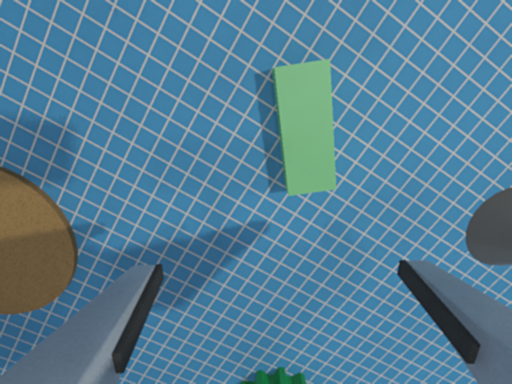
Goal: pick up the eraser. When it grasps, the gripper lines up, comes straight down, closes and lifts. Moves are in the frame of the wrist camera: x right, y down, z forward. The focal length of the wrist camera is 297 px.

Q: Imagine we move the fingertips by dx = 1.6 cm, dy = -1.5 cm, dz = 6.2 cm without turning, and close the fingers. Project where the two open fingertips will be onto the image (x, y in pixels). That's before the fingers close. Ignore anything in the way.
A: (232, 208) and (371, 207)

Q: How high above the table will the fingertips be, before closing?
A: 0.3 cm

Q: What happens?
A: The fingers miss it, and close on air.

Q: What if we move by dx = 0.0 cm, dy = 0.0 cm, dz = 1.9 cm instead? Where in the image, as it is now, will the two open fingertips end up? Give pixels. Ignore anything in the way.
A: (179, 257) and (373, 254)

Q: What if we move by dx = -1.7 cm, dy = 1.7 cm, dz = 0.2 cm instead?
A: (111, 325) and (341, 319)

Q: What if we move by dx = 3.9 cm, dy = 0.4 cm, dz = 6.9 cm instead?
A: (275, 243) and (408, 241)

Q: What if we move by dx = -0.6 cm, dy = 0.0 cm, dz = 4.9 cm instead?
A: (183, 243) and (336, 240)
